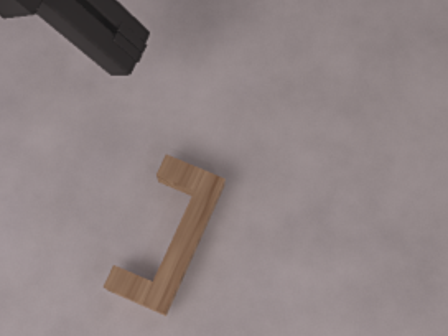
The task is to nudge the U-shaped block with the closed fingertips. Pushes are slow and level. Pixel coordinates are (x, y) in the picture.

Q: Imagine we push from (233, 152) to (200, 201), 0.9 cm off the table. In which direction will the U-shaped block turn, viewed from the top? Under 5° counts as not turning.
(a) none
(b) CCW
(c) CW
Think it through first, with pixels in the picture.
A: In the picture, it goes mostly down.
The center of mass is at (174, 238).
The push's line passes through the center of mass.
Pushing down, through the center of mass, slides it with almost no turn.
Answer: a
